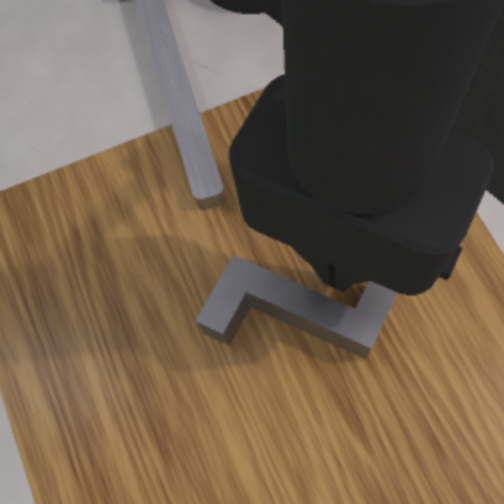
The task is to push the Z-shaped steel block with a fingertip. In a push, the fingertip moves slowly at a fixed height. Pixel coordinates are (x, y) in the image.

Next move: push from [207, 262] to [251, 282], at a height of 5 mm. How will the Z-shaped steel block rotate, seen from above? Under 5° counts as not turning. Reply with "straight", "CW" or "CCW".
straight
